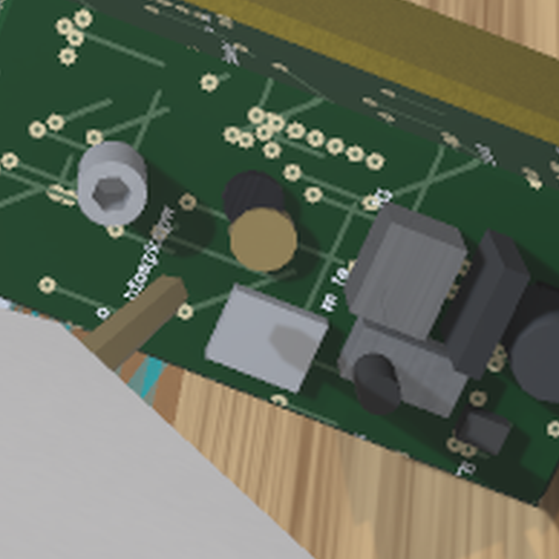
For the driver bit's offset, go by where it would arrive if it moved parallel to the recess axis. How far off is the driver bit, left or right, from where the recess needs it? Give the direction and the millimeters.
5 mm right

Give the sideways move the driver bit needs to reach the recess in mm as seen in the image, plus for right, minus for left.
-5 mm

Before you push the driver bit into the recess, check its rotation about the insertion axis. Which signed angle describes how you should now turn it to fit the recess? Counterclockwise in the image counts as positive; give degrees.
+13°

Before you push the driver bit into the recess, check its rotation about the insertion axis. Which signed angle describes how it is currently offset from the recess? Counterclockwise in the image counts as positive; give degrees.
-13°

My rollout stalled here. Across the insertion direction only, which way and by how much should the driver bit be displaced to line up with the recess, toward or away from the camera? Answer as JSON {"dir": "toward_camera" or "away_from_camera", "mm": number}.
{"dir": "toward_camera", "mm": 7}

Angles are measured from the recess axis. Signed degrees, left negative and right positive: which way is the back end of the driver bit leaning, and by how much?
-10°

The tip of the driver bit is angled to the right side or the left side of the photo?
It is angled to the right side.

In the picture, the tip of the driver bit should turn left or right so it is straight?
left

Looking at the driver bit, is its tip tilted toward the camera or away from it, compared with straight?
away

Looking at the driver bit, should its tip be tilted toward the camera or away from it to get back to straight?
toward

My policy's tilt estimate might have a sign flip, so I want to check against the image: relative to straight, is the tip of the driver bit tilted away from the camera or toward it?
The tip is tilted away from the camera.
